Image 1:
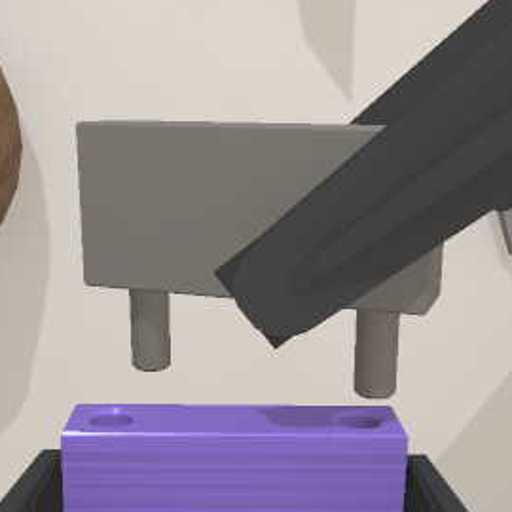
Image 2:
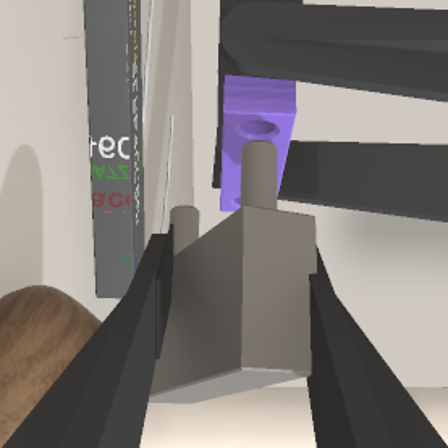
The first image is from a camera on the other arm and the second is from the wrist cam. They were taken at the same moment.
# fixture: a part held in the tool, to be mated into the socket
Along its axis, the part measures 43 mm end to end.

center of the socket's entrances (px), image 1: (236, 418)
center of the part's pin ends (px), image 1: (258, 379)
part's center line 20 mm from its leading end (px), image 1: (258, 265)
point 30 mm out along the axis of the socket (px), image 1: (239, 238)
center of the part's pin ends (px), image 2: (218, 181)
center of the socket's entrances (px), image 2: (252, 170)
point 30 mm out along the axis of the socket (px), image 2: (249, 304)
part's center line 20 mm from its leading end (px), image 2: (215, 272)
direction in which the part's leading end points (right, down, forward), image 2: [-0.01, -0.90, 0.43]
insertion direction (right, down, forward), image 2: [0.00, -0.90, 0.44]
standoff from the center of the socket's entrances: 4 mm
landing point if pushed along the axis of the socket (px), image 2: (219, 162)
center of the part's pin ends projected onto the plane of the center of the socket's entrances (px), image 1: (257, 403)
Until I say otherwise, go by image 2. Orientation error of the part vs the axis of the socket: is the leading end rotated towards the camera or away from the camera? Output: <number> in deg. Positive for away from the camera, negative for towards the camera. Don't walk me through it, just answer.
-1
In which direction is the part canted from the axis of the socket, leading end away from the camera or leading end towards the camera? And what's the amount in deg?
1° towards
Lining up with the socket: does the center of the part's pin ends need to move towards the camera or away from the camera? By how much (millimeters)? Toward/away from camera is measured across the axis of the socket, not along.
4 mm away
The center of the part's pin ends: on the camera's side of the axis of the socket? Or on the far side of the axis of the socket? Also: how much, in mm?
4 mm to the camera's side
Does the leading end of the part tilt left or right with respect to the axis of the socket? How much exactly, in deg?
0°
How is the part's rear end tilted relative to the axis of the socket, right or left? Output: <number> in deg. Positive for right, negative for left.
0
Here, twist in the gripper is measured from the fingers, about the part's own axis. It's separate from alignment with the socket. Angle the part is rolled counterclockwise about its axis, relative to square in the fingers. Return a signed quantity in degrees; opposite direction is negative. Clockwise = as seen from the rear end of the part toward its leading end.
-23
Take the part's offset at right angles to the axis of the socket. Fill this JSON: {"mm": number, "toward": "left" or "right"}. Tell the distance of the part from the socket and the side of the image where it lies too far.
{"mm": 7, "toward": "left"}
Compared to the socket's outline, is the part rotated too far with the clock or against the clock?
with
